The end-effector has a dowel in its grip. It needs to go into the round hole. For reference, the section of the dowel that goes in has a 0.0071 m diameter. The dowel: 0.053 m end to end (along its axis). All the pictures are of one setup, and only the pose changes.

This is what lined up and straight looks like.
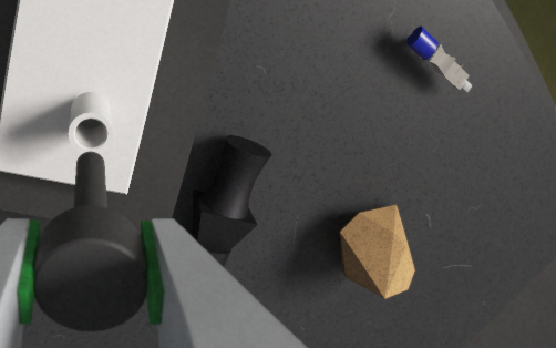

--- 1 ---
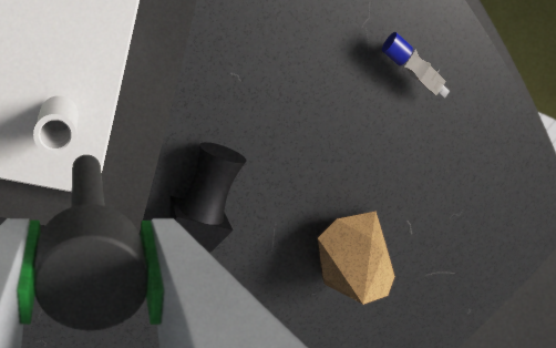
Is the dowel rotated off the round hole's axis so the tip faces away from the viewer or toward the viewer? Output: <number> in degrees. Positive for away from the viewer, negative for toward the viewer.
0
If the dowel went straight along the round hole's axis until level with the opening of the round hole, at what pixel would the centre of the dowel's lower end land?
(87, 133)
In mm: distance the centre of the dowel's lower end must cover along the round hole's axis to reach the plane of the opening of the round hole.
27.2 mm

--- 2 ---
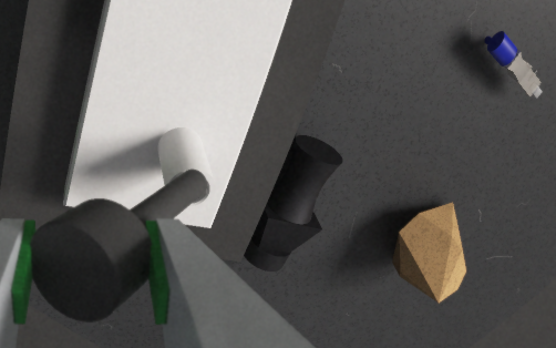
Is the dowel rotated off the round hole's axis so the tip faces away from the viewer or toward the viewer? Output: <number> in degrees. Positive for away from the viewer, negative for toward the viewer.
+23
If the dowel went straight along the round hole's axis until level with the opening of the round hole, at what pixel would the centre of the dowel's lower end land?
(192, 176)
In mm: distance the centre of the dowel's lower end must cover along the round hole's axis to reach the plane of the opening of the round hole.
2.7 mm

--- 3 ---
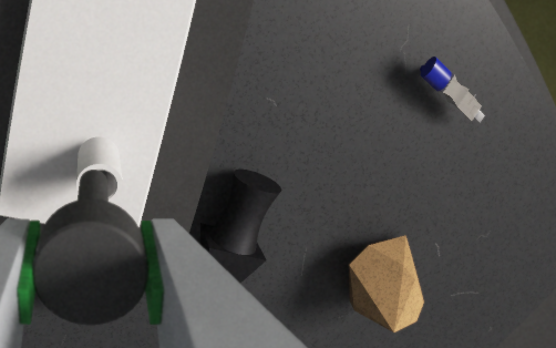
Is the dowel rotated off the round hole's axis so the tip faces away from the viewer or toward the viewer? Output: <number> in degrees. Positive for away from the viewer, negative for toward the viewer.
+7
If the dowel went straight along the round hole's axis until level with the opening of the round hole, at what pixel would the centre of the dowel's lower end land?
(93, 166)
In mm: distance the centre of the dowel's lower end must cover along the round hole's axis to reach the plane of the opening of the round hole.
11.1 mm

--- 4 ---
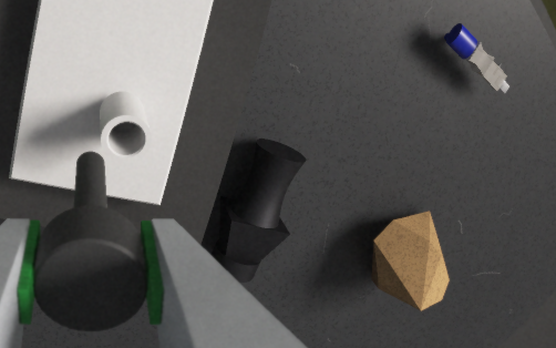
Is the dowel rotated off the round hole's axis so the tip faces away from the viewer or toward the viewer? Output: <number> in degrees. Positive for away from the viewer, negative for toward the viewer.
0
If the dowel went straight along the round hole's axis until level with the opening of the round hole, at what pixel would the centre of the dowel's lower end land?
(90, 159)
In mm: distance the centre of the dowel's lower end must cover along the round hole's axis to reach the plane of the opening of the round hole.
3.2 mm

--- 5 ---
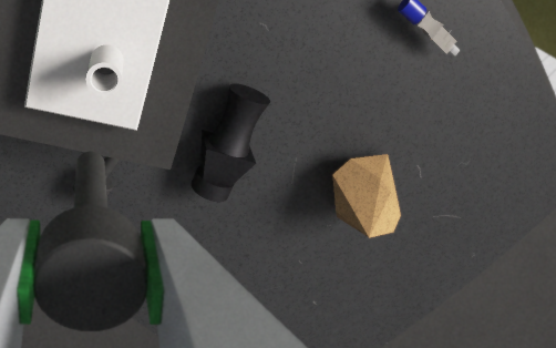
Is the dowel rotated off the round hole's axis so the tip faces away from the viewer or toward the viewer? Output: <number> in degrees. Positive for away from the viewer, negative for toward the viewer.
+6
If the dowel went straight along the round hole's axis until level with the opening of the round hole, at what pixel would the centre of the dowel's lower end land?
(104, 75)
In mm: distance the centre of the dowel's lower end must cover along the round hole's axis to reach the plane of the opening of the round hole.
64.4 mm

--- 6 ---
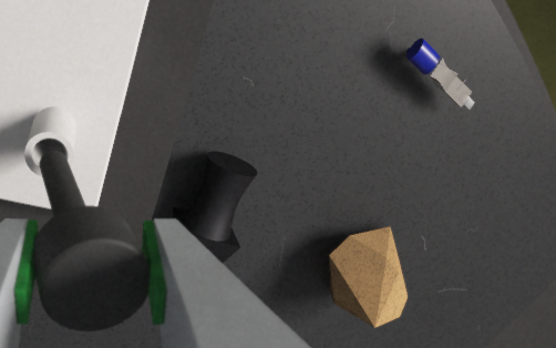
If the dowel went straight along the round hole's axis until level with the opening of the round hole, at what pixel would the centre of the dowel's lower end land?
(54, 155)
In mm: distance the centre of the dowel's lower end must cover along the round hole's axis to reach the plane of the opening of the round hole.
5.6 mm
